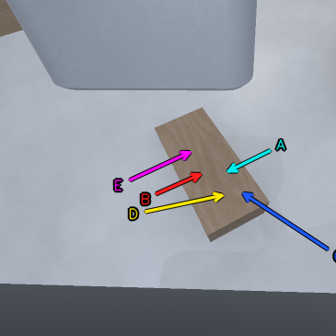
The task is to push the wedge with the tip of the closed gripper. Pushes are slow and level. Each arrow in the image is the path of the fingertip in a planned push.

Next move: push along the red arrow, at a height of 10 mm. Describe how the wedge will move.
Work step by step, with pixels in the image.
The push goes from (156, 193) to (199, 174).
In the image, it goes mostly right.
The center of mass is at (213, 179).
The push's line passes above the center of mass.
Pushing right, above the center of mass, turns it clockwise.
Answer: It slides, and turns clockwise by about 15° (seen from above).
